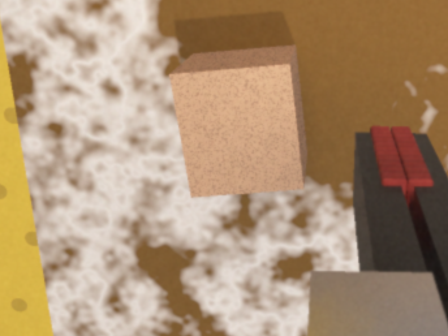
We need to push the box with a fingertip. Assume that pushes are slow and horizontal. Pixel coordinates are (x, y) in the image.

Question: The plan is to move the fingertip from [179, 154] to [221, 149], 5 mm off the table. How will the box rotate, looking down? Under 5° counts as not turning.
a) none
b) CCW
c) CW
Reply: b
